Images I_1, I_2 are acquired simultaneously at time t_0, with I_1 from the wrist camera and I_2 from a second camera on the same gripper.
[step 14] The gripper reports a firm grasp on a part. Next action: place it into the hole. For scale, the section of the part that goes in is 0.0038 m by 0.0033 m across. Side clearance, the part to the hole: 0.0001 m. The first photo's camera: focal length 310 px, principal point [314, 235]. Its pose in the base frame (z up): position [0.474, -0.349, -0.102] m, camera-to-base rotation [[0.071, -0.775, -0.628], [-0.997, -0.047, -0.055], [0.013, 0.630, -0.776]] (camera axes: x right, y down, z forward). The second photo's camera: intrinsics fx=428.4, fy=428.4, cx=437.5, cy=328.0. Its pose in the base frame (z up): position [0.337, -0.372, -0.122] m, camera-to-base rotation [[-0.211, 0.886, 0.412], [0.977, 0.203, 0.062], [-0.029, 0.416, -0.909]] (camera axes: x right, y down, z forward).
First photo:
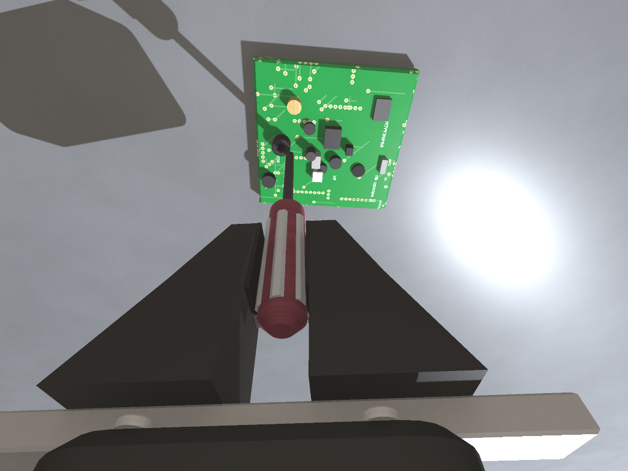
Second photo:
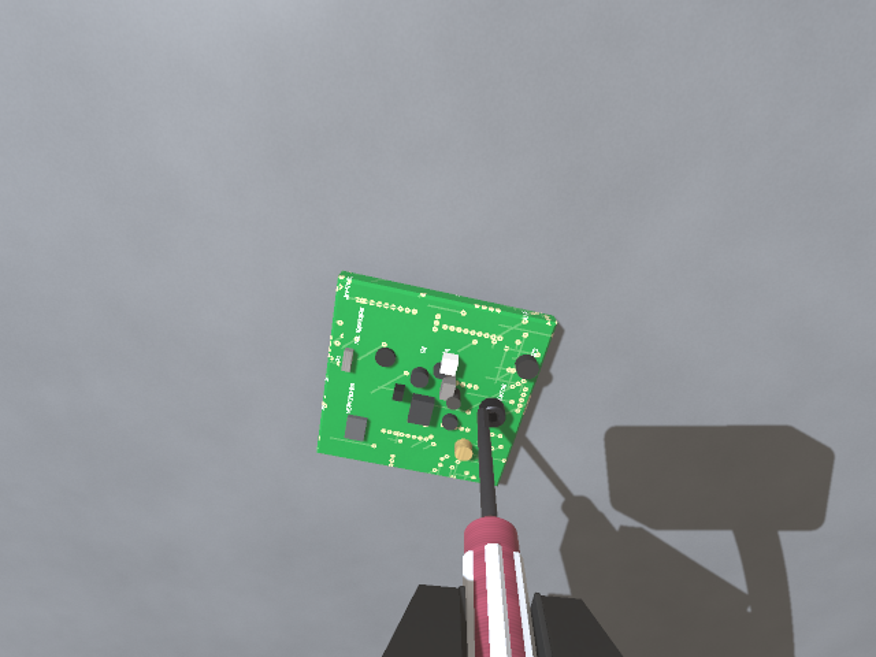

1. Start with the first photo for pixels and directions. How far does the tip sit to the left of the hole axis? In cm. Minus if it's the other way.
-0.45

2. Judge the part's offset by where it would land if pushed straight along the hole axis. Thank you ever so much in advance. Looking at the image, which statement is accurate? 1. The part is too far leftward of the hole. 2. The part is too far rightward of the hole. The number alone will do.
2

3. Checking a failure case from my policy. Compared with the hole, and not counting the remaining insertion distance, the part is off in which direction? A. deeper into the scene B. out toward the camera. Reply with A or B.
A

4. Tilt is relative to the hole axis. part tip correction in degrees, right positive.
2

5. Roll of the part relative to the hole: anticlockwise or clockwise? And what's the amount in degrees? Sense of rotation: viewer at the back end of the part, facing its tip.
Unclear from this view: probably between 3° clockwise and 26° anticlockwise. A closer look or another angle would help.
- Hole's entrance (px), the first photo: [280, 148]
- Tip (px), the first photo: [289, 154]
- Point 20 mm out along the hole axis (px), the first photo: [277, 168]
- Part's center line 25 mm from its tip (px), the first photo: [288, 182]
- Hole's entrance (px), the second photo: [493, 418]
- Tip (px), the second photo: [482, 412]
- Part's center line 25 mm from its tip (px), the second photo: [486, 467]
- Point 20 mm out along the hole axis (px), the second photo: [499, 461]
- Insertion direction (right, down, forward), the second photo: [0.03, -0.42, 0.91]
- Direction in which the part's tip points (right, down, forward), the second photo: [0.06, -0.41, 0.91]
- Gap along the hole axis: 0.13 cm
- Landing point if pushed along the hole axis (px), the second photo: [482, 409]
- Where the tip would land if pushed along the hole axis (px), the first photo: [290, 153]
